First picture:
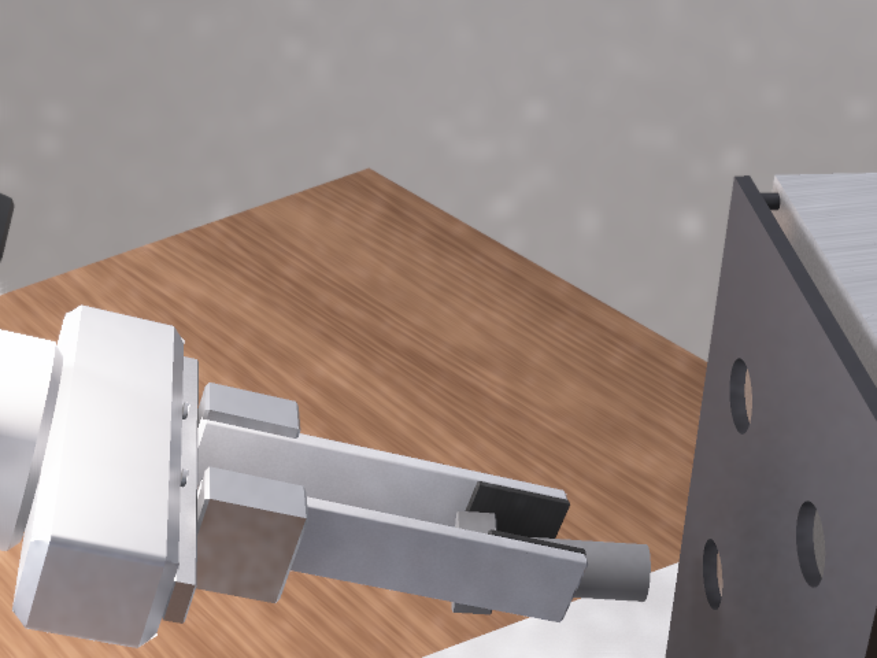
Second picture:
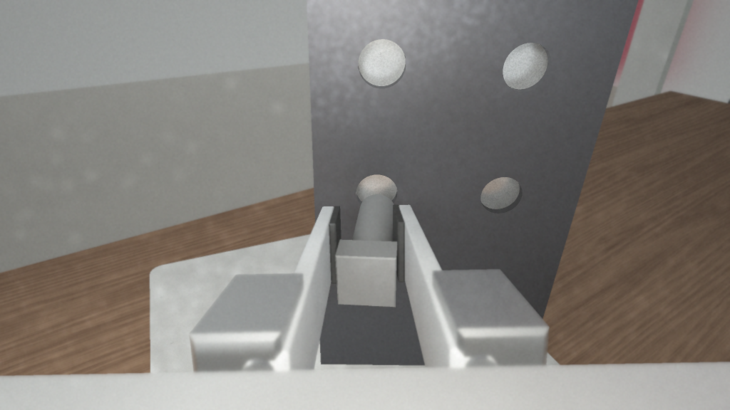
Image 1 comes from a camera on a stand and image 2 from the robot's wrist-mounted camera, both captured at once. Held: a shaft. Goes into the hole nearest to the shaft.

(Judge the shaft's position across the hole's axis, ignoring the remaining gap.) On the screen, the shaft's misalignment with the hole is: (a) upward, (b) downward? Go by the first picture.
(a) upward

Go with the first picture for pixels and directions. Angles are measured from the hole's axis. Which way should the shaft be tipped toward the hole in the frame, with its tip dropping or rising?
rising

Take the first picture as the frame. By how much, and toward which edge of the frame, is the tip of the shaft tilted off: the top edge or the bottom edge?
6.2° toward the bottom edge

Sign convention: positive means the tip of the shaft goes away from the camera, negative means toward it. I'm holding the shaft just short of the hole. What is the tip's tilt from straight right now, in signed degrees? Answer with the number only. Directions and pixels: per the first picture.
-2.5

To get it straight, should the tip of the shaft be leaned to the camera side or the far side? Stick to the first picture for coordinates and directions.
Lean it 2.5° to the far side.

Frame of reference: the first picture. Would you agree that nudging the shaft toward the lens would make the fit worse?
Yes
